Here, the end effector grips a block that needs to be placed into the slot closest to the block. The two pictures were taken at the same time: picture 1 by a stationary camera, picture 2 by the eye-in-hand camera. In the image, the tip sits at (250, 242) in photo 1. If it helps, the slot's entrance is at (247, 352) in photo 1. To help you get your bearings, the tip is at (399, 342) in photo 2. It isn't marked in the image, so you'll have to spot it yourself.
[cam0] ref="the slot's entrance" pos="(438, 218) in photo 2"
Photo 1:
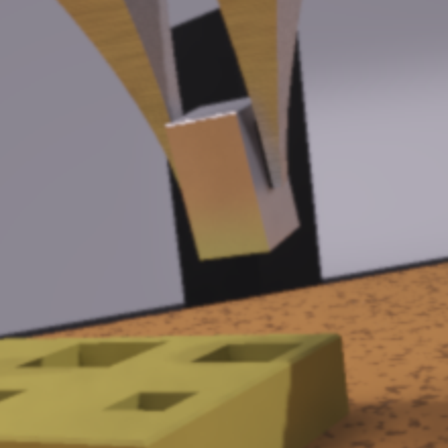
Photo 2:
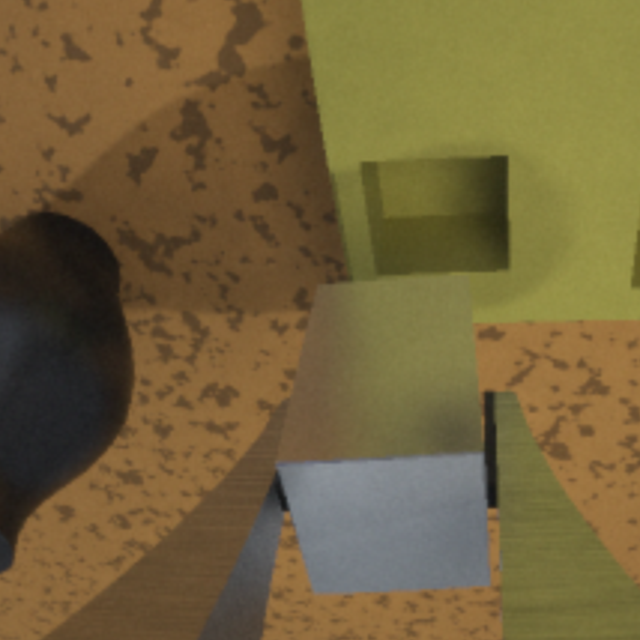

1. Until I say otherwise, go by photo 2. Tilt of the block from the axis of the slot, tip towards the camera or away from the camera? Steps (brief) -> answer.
Tip at (399, 342)
30 mm back along its center line: (393, 462)
If it were straight, that would be at (387, 490)
The difference has a component of 25.2 px towards the camera
At about 4.19 px/mm, that's 25.2 / 4.19 = 6.0 mm
Its back end leans asin(6.0 / 30) = 12° that way, so its tip points away from the camera
So: away

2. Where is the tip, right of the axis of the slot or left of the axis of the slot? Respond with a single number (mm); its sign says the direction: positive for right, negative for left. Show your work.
Tip at (399, 342), slot at (438, 218)
Gap along the axis ≈ 35.4 mm
Pushed straight in, it lands at (410, 219)
Its miss has a component of 27.1 px left
Scale that way ≈ 4.99 px/mm
Offset = 27.1 / 4.99 = 5.4 mm
So: -5.4
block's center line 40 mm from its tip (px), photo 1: (219, 118)
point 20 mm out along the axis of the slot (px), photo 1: (240, 291)
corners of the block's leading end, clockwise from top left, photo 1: (200, 259), (232, 234), (299, 226), (269, 251)
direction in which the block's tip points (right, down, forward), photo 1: [0.26, 0.92, 0.30]
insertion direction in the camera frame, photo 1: [0.12, 0.98, 0.16]
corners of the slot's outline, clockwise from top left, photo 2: (359, 162), (508, 155), (509, 271), (376, 275)
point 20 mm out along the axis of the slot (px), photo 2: (435, 282)
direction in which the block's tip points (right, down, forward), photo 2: [-0.05, -0.60, 0.80]
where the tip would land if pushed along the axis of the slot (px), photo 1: (262, 352)

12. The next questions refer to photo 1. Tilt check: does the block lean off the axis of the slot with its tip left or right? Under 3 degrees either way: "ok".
right

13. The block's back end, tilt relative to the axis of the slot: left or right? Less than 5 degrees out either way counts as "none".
left

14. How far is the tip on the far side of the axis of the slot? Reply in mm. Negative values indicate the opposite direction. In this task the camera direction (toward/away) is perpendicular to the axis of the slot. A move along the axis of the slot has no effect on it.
-2.7

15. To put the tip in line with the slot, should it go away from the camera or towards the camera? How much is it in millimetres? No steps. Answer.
away, 2.7 mm
